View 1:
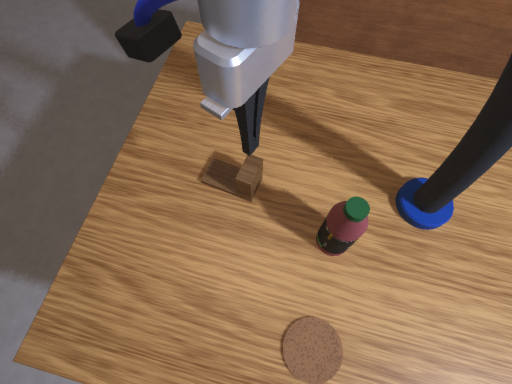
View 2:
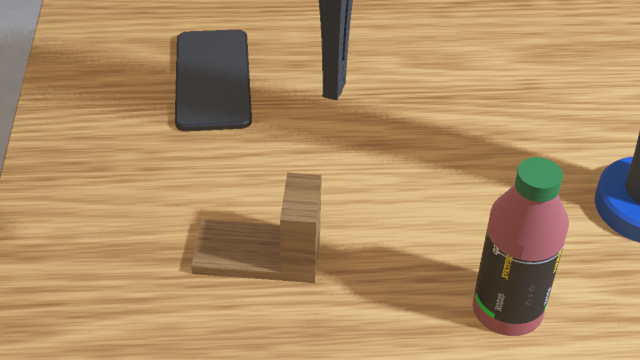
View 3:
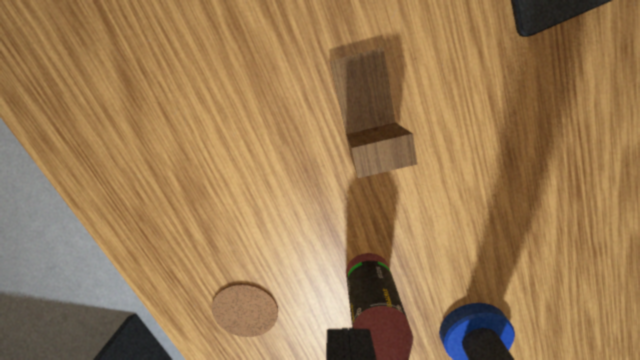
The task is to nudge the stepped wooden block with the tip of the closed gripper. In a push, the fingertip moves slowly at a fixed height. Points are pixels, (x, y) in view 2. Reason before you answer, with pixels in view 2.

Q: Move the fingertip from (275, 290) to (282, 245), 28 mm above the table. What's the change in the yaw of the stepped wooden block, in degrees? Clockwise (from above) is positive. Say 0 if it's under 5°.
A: Center of mass: (284, 234)
The line of the push goes through the center of mass.
That leaves almost no lever to turn it.
Answer: 0
